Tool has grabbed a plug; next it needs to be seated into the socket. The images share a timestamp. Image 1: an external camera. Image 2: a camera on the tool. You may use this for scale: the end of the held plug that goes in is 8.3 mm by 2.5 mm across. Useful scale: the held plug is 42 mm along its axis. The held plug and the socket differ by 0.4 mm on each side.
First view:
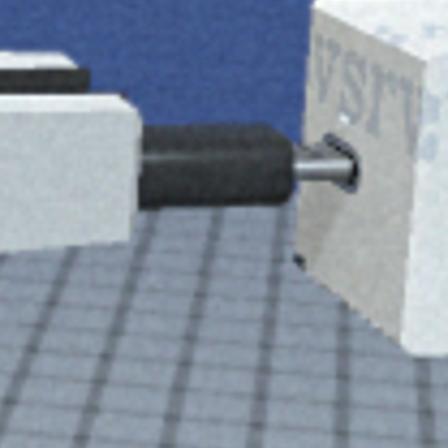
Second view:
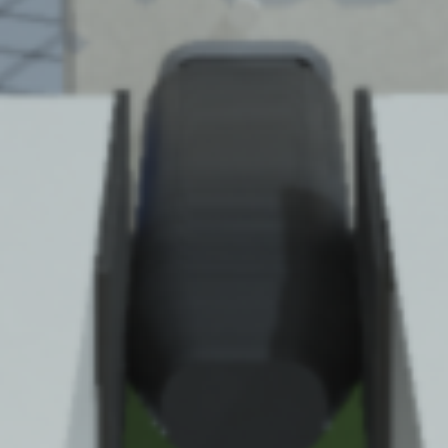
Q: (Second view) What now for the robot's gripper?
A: It's lined up and straight, so guide it straight in.
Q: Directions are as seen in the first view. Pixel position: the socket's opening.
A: (340, 163)
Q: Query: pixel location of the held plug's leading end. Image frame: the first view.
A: (338, 161)
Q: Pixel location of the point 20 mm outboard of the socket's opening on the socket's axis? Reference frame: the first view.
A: (160, 168)
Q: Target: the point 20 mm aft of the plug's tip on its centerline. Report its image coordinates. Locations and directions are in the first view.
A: (158, 166)
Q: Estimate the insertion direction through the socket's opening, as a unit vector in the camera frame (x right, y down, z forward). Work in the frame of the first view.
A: [0.98, -0.03, 0.18]
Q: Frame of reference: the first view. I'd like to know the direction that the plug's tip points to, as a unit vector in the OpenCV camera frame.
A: [0.98, -0.03, 0.18]
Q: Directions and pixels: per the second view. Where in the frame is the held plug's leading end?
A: (242, 78)
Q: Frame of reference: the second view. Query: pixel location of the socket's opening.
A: (245, 80)
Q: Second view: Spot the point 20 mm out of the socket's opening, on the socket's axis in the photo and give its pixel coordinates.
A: (246, 212)
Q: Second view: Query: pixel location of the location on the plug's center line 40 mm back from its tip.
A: (243, 384)
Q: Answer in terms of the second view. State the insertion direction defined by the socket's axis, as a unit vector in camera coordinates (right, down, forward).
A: [0.00, -0.17, 0.99]
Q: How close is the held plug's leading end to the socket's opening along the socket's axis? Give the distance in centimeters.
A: 0.0 cm
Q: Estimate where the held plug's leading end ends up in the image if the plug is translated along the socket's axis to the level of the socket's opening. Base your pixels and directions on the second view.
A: (242, 77)
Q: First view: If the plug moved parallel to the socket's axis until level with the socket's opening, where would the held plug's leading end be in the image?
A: (339, 161)
